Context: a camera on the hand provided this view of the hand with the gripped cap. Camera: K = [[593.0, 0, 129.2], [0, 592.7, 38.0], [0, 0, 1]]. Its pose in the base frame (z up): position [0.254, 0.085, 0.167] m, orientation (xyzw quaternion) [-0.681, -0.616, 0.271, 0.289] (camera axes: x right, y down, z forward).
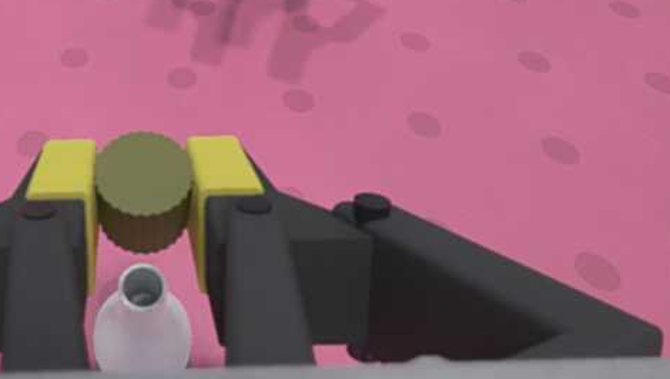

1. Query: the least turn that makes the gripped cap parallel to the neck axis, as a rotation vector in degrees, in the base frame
[0, 0, 0]
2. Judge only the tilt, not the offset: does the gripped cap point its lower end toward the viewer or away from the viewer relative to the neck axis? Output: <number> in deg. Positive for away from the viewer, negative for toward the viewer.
0
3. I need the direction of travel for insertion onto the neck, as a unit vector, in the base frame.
[0.00, 0.00, -1.00]
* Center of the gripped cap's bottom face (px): (143, 211)
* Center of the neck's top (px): (142, 286)
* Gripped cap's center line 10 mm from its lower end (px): (143, 178)
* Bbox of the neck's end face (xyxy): [118, 263, 167, 311]
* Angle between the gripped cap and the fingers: 57°
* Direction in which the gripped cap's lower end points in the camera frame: [0.01, 0.73, 0.69]
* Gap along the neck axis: 29.8 mm
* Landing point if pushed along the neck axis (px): (142, 286)
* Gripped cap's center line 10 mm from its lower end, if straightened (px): (143, 178)
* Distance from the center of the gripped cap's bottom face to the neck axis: 0.0 mm
